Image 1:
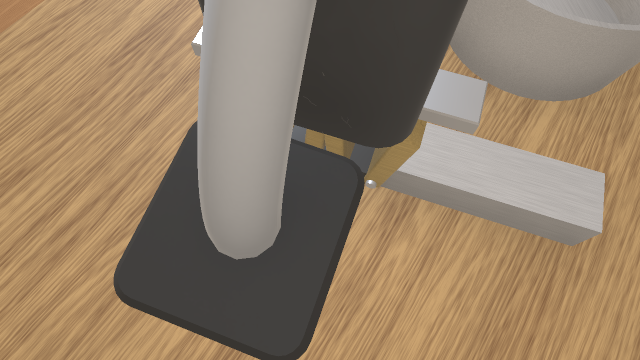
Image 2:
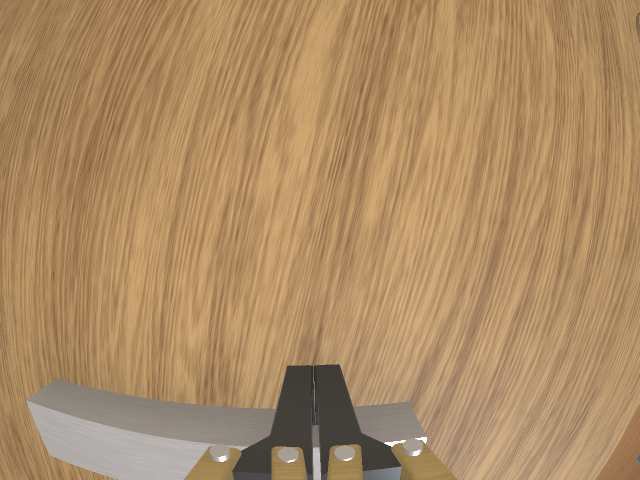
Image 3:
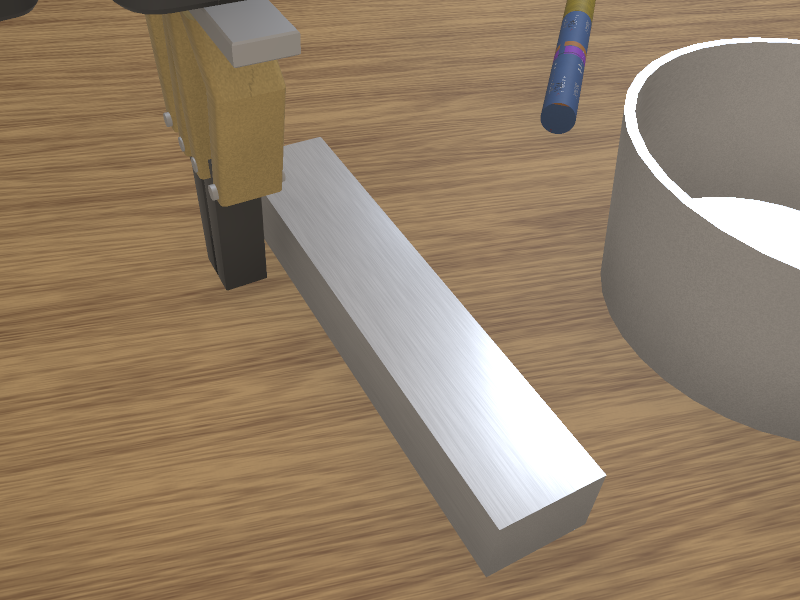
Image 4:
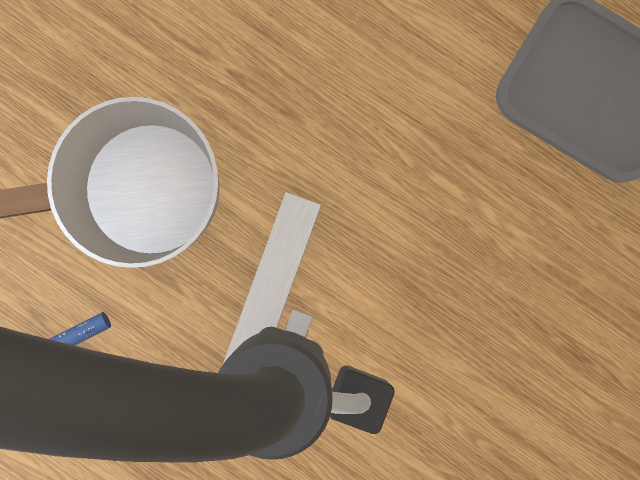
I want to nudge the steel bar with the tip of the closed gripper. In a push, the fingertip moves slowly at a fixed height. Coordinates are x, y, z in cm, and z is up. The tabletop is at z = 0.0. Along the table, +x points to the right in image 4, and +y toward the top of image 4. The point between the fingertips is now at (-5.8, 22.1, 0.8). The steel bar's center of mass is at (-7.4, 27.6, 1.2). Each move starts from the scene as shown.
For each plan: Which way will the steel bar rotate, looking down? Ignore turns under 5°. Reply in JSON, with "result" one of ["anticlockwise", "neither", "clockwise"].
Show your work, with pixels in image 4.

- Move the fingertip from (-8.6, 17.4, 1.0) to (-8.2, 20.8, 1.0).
Center of mass: (271, 288)
Path: (258, 402) to (262, 363)
The line of the push goes through the center of mass.
That leaves almost no lever to turn it.
Answer: {"result": "neither"}

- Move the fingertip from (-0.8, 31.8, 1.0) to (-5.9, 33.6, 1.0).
Center of mass: (271, 288)
Path: (344, 243) to (287, 222)
Looking along the push, its line passes 6.1 cm right of the center of mass.
Pushing on the right turns it counterclockwise.
Answer: {"result": "anticlockwise"}

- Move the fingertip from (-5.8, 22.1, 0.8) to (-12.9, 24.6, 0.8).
Center of mass: (271, 288)
Path: (288, 349) to (210, 321)
Looking along the push, its line passes 4.7 cm left of the center of mass.
Pushing on the left turns it clockwise.
Answer: {"result": "clockwise"}

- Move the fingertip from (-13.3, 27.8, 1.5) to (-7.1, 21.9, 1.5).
Center of mass: (271, 288)
Path: (206, 287) to (274, 352)
Looking along the push, its line passes 3.9 cm right of the center of mass.
Pushing on the right turns it counterclockwise.
Answer: {"result": "anticlockwise"}

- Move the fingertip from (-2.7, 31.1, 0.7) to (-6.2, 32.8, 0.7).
Center of mass: (271, 288)
Path: (323, 250) to (284, 232)
Looking along the push, its line passes 5.2 cm right of the center of mass.
Pushing on the right turns it counterclockwise.
Answer: {"result": "anticlockwise"}

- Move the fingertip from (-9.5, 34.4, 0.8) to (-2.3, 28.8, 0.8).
Center of mass: (271, 288)
Path: (249, 214) to (327, 275)
Looking along the push, its line passes 4.1 cm left of the center of mass.
Pushing on the left turns it clockwise.
Answer: {"result": "clockwise"}
